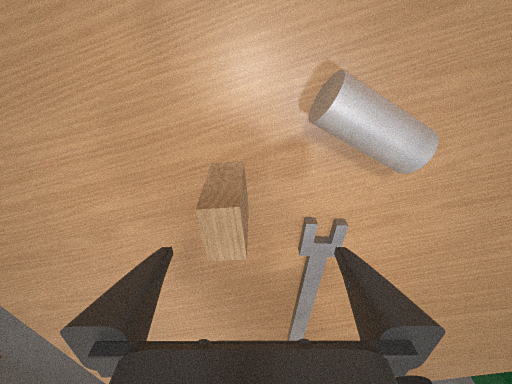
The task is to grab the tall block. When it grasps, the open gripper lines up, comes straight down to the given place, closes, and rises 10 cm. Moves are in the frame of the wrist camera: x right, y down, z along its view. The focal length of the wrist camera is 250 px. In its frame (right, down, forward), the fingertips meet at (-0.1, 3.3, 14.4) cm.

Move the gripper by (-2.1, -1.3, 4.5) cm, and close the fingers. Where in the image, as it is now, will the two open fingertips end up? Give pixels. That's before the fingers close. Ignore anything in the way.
(165, 218) and (288, 218)

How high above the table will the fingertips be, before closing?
2.4 cm

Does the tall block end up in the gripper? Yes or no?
Yes
